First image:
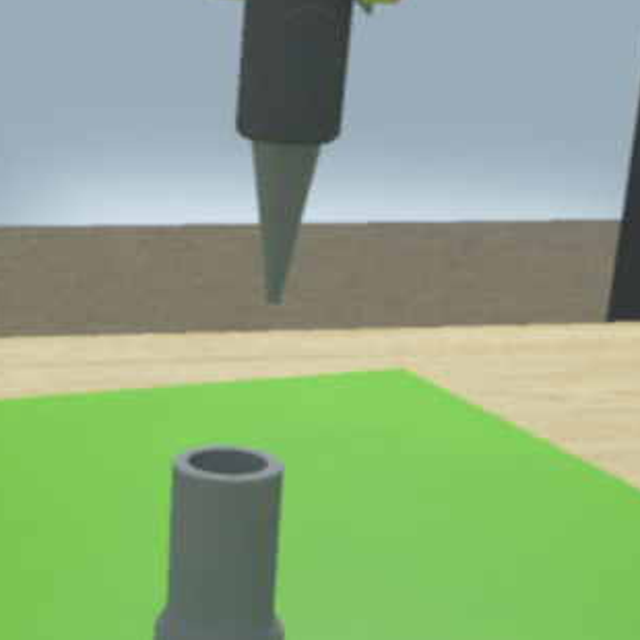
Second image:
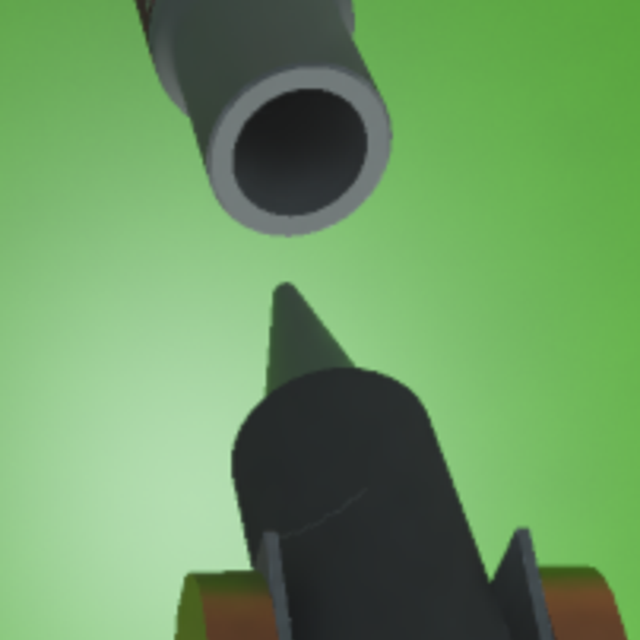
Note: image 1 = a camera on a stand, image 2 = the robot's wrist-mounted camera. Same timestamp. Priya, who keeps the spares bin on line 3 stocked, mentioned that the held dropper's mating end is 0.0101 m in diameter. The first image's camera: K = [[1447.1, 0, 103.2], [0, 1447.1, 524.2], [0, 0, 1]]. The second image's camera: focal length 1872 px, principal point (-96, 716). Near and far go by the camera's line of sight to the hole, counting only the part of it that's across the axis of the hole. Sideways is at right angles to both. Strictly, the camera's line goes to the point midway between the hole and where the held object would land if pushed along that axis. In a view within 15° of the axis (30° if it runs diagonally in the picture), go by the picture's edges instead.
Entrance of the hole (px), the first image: (227, 461)
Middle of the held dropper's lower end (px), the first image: (272, 303)
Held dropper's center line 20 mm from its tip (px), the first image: (284, 162)
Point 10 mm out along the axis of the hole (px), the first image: (231, 398)
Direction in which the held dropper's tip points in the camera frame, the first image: [-0.04, 0.93, 0.37]
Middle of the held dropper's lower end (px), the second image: (284, 293)
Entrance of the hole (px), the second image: (299, 153)
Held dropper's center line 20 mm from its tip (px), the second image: (322, 424)
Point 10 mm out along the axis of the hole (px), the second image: (319, 202)
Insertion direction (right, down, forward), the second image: [-0.01, -0.66, 0.75]
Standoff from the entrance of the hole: 25.1 mm
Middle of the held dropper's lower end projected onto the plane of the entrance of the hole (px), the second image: (240, 162)
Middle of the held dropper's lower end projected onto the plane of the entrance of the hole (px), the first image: (262, 466)
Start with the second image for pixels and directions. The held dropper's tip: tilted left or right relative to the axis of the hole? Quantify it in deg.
1 degree right
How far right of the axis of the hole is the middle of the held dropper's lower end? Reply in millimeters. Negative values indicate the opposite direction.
-5.2
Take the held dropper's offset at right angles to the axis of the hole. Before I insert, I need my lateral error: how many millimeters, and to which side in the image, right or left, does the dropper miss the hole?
5.2 mm, left
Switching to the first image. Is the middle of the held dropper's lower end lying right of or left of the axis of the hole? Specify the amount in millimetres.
5.3 mm right
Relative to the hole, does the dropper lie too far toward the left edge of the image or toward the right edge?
It lies too far toward the right edge.
